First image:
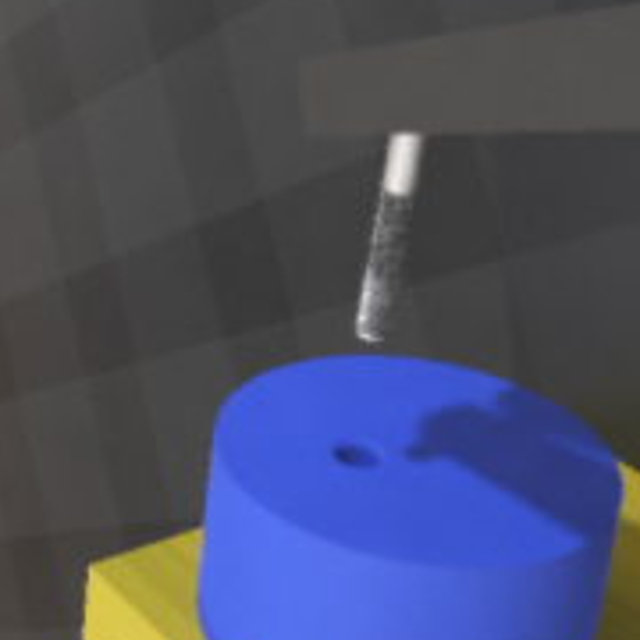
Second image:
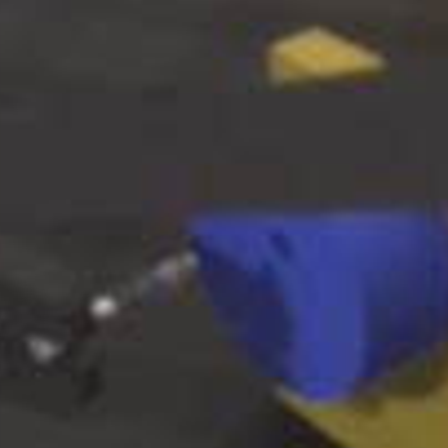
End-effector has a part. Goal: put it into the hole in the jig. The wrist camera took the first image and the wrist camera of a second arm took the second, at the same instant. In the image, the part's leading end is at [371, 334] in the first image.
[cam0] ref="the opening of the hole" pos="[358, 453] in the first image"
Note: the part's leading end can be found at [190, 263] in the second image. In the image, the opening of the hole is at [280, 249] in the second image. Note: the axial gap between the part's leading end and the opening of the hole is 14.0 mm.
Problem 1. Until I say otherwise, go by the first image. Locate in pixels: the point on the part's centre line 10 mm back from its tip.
[391, 229]
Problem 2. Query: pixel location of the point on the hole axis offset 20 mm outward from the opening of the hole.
[386, 258]
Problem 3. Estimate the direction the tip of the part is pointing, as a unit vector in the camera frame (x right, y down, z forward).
[-0.17, 0.95, 0.27]
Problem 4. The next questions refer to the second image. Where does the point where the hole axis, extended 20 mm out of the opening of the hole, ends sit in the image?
[165, 304]
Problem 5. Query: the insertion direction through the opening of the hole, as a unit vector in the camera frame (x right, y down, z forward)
[0.83, -0.37, 0.42]
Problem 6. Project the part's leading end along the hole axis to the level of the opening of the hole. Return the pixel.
[269, 226]
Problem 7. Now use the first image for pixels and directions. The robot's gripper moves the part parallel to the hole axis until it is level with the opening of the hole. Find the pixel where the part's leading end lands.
[351, 471]
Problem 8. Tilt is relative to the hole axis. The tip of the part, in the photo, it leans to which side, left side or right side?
left
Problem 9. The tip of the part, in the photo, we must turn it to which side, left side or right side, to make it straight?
right
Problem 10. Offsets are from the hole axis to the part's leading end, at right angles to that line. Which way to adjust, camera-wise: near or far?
Far.
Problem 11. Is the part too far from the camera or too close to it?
Too close to the camera, by 3 mm.
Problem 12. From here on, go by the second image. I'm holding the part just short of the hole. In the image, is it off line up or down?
up
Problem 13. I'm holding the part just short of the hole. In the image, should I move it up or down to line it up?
down
